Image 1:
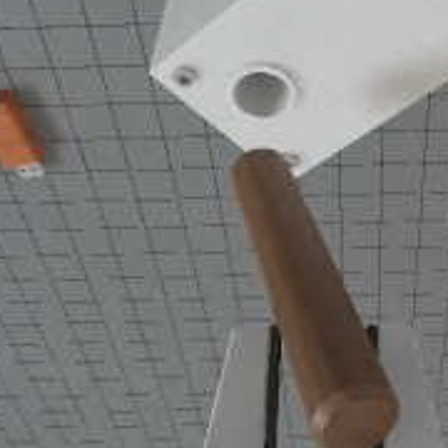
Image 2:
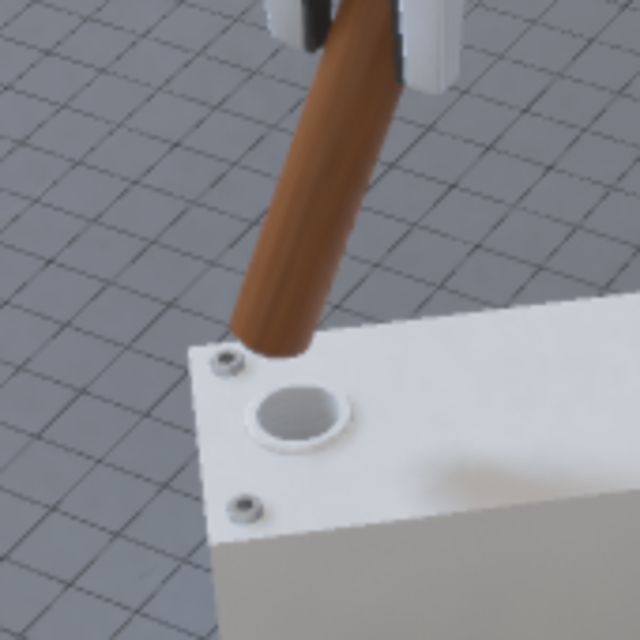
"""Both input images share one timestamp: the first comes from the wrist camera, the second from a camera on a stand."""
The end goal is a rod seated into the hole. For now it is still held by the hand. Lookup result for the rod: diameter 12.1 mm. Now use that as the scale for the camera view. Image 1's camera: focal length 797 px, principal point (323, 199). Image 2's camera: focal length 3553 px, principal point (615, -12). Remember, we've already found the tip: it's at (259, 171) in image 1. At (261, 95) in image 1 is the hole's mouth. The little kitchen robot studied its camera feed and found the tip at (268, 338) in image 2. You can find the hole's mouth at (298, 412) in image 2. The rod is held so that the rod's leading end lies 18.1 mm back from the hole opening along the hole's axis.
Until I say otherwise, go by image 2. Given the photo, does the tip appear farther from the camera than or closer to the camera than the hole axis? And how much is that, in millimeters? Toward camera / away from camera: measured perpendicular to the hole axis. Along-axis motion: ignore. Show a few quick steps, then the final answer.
Image 2: tip at (268, 338), hole at (298, 412)
Image 1: tip at (259, 171), hole at (261, 95)
Let g be the gap along the axis, d the offset away from image 2's camera, and s the offset to the right in image 2
s ≈ -3.4 mm
In image 2 it looks 10.8 mm out along the axis: 0.76 g + 0.65 d = 10.8
In image 1 it looks 15.5 mm out along the axis: 0.62 g - 0.55 d - 0.57 s = 15.5
Solving: g = 18.0 mm, d = -4.4 mm
So: Closer, 4.4 mm

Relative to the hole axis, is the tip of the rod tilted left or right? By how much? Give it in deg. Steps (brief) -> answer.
Tip at (268, 338)
50 mm back along its center line: (370, 50)
If it were straight, that would be at (240, 51)
The difference has a component of 129.8 px right
At about 7.43 px/mm, that's 129.8 / 7.43 = 17.5 mm
Its tail end leans asin(17.5 / 50) = 20° that way, so its tip points left
So: Left, 20°

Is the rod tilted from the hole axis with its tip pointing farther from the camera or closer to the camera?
Closer

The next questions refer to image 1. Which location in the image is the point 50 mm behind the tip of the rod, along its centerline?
(317, 320)

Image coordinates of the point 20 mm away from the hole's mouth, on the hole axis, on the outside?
(256, 157)

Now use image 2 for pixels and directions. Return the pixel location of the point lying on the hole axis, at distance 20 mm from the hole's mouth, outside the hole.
(288, 306)

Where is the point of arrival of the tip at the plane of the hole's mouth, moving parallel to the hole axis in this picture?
(277, 435)

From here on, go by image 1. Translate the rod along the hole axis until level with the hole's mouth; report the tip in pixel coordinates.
(264, 115)

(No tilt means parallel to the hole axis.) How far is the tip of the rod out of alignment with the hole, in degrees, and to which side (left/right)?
12 degrees, left

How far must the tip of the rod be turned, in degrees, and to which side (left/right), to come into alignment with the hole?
12 degrees, right
